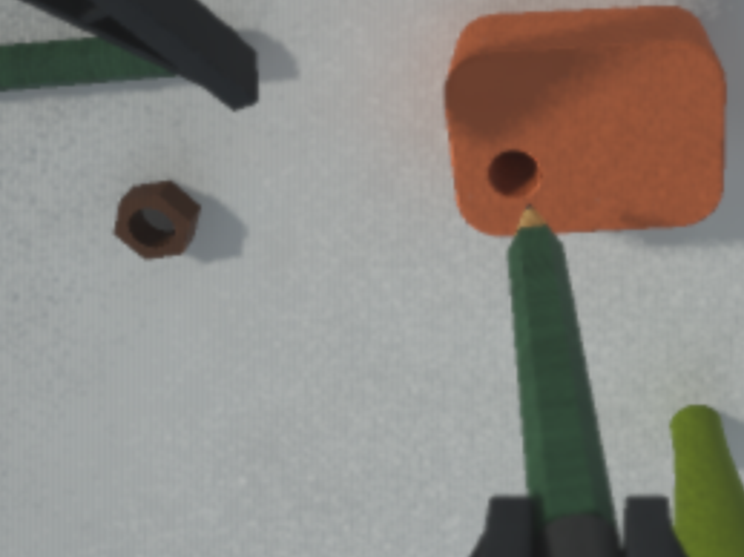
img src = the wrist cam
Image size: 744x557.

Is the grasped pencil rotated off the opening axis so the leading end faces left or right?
left
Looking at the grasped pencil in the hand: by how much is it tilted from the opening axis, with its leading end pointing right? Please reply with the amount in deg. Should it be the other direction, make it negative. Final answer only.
-4
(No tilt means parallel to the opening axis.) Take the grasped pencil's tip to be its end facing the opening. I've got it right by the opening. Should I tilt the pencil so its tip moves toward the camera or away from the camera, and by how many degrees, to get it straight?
Tip toward the camera, 2°
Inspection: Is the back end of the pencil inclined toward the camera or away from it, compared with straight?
The back end is inclined 2° toward the camera.
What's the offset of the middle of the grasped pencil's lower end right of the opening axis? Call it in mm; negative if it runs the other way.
+3
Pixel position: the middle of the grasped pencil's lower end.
[529, 205]
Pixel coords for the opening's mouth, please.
[514, 175]
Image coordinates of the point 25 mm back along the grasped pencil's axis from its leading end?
[537, 266]
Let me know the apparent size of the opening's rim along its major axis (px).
52
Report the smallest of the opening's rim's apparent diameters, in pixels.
46
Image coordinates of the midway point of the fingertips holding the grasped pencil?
[578, 532]
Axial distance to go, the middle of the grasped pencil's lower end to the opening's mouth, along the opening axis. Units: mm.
13 mm
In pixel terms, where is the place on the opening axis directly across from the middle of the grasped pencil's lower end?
[512, 203]
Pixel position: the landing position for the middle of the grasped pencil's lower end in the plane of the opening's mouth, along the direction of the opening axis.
[530, 177]
